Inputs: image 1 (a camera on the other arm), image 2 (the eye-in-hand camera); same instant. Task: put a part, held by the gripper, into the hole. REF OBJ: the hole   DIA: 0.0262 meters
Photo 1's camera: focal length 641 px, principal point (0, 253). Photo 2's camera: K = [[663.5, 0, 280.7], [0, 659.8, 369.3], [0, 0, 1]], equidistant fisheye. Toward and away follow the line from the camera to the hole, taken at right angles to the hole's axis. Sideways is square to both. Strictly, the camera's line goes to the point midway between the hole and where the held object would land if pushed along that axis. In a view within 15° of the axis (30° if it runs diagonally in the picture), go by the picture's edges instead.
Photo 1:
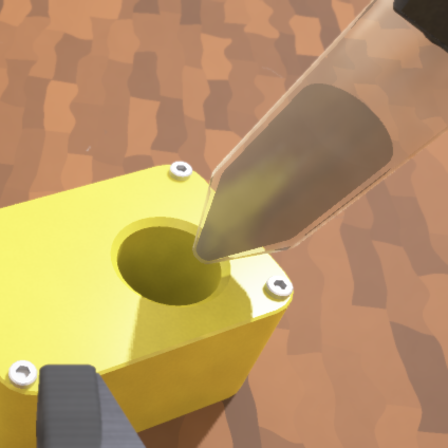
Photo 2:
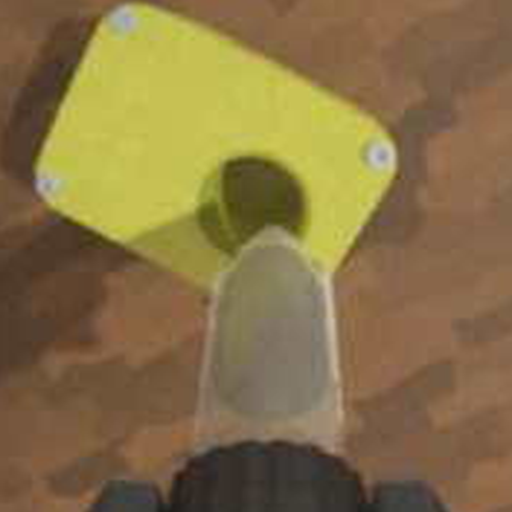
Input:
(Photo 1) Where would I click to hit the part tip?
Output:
(203, 253)

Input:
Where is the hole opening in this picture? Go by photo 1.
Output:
(170, 259)

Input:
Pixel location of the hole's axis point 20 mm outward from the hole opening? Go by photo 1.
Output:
(188, 202)

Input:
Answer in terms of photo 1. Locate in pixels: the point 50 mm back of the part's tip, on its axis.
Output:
(351, 119)

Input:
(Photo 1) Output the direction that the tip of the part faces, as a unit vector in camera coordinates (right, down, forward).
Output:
[-0.30, 0.51, 0.81]

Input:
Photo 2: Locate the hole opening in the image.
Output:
(248, 210)

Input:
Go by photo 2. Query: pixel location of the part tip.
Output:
(273, 235)

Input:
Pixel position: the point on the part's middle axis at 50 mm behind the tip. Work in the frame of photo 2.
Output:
(270, 389)

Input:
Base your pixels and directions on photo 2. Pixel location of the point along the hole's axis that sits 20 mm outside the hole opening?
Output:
(235, 231)

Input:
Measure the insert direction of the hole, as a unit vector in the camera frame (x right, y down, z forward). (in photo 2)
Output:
[0.09, -0.44, 0.90]

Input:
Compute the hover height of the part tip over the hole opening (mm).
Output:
1.2 mm

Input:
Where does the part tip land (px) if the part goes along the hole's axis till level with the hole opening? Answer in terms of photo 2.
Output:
(274, 234)

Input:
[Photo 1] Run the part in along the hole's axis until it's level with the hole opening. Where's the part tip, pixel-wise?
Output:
(202, 256)

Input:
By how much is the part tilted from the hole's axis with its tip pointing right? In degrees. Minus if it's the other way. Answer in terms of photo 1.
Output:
-19

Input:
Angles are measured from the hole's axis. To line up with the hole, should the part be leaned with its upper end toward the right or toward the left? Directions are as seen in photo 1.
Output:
Its upper end should be leaned toward the left.

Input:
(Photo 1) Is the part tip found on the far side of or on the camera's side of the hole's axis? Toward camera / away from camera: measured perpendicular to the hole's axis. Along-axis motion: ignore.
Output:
Far side

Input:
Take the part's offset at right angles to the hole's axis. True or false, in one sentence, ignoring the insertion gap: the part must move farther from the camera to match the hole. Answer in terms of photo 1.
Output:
False, it must not move farther from the camera.
